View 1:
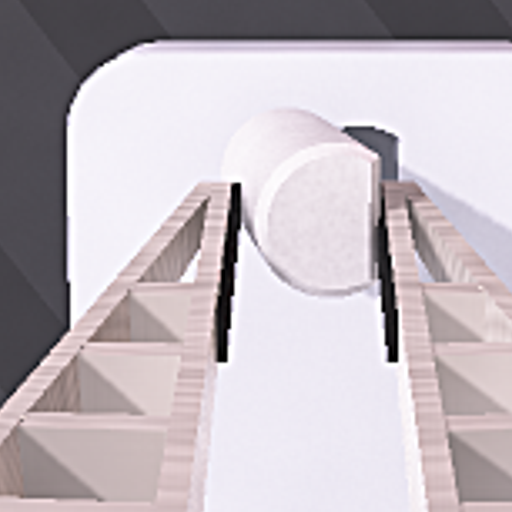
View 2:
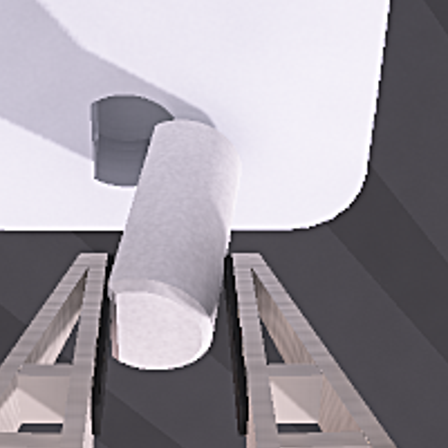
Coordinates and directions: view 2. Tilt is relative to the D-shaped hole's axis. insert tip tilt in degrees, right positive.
10

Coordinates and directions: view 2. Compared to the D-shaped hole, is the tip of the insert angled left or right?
Right.

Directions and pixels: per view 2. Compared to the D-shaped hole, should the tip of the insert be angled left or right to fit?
Left.

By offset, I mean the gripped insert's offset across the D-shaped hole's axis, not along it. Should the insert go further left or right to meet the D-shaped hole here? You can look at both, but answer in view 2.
left

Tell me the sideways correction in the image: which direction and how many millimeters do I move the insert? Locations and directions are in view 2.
Left, 9.2 mm

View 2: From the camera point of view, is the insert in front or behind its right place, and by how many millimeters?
Behind, 2.6 mm
